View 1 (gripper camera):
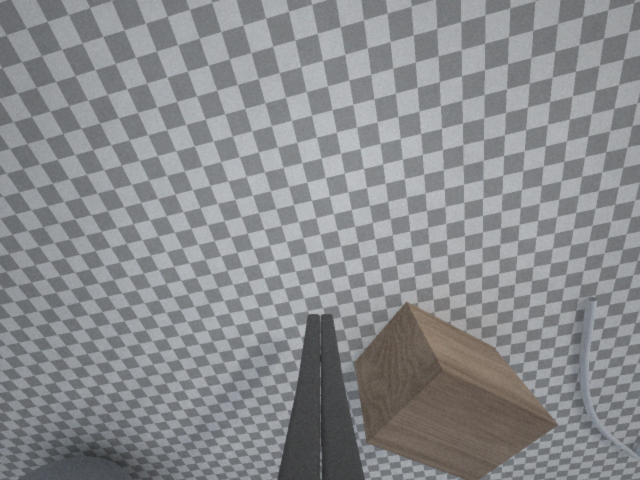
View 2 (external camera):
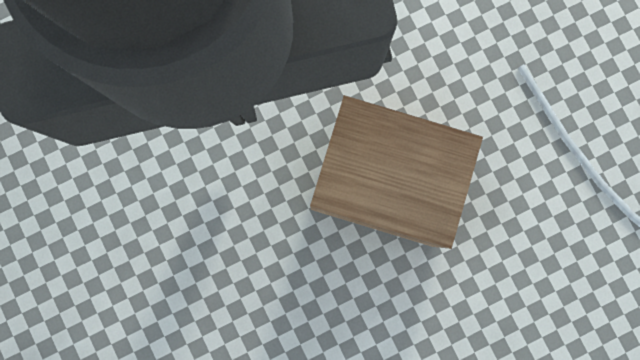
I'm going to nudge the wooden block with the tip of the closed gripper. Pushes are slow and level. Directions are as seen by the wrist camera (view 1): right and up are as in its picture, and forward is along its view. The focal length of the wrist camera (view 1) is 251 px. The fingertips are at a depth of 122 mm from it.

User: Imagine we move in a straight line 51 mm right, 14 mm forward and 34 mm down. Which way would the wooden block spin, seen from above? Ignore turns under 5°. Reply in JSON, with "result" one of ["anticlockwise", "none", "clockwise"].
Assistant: {"result": "none"}

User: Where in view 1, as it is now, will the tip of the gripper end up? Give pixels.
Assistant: (414, 376)

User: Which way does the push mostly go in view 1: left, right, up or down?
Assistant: right

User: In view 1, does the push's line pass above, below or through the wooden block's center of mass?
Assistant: Through it
